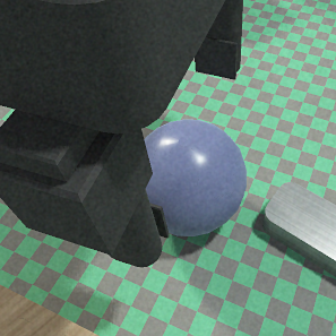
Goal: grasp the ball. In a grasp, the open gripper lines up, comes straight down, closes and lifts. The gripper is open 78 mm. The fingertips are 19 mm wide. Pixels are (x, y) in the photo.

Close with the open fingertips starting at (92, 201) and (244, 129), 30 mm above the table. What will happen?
It's held firmly, and lifts cleanly.
